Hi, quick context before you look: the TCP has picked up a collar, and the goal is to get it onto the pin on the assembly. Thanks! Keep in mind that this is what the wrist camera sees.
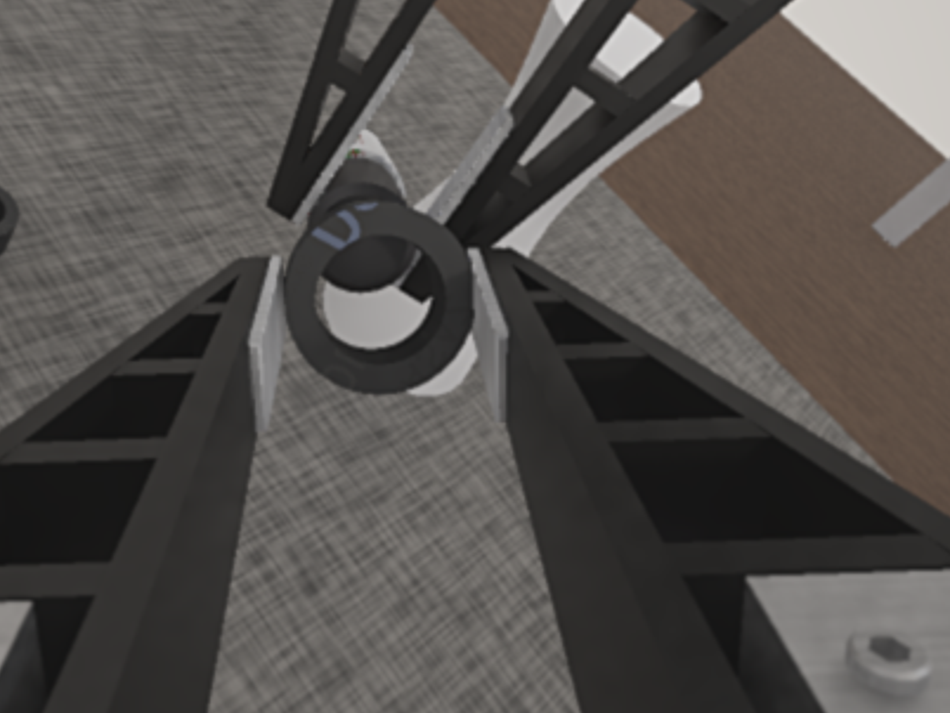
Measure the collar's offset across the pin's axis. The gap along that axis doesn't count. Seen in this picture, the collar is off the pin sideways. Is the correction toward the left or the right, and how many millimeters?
Toward the left, 1.5 mm
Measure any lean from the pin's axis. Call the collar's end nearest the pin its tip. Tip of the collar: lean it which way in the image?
Right
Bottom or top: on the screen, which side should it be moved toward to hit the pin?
top
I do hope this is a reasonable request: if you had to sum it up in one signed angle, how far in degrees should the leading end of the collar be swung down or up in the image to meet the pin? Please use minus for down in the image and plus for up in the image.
+5°
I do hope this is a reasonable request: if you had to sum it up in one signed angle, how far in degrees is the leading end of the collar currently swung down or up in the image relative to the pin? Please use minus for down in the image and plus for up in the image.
-5°
